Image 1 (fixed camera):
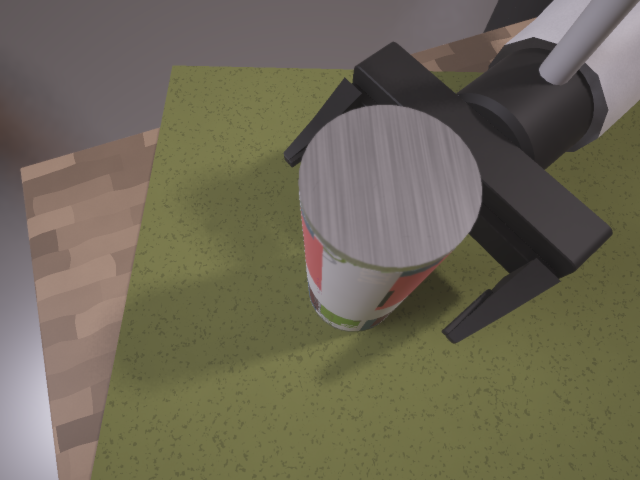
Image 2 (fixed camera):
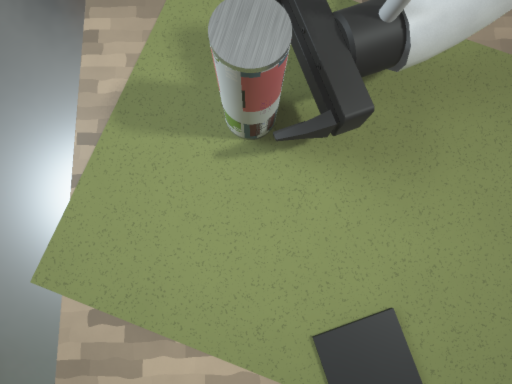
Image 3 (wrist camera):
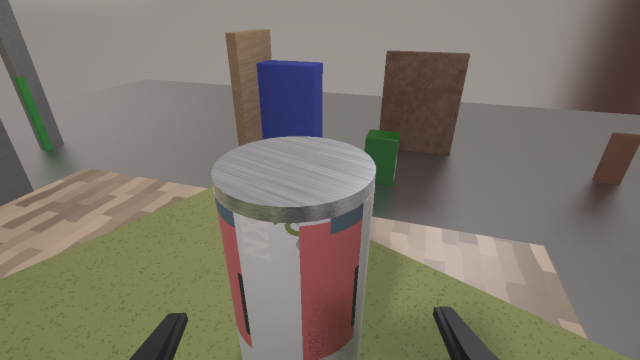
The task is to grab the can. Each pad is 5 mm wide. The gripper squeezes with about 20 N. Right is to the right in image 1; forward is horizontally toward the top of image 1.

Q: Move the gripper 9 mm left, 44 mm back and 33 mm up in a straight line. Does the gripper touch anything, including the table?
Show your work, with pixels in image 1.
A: Path of the gripper's tip: (361, 241) to (348, 329)
Height above the table: 66 mm to 99 mm
After 36 mm, the body of the gripper hits the can at (409, 205).
Answer: Yes.
